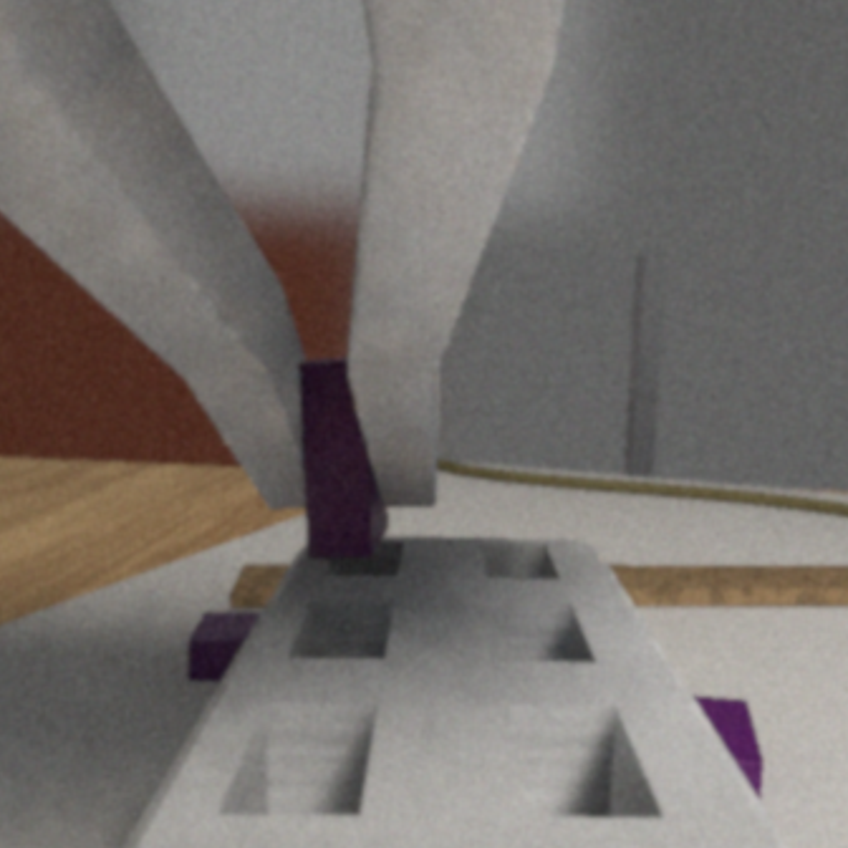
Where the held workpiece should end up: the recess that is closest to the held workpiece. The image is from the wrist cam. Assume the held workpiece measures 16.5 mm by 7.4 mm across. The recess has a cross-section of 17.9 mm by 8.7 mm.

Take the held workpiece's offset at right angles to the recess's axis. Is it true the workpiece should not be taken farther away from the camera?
No
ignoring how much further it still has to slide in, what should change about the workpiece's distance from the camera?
make it farther
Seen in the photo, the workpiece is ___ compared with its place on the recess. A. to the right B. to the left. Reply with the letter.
B
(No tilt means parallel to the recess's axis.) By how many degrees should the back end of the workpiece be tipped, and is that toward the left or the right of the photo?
2.7°, toward the right.
